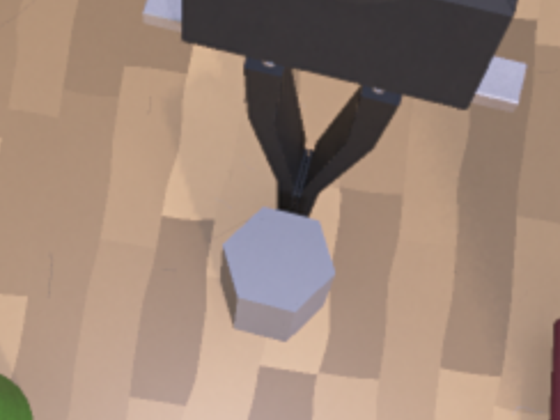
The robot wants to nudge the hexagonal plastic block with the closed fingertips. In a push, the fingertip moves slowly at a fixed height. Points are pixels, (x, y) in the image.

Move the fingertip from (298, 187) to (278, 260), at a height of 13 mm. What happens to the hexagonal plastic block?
It slides along with almost no turn.
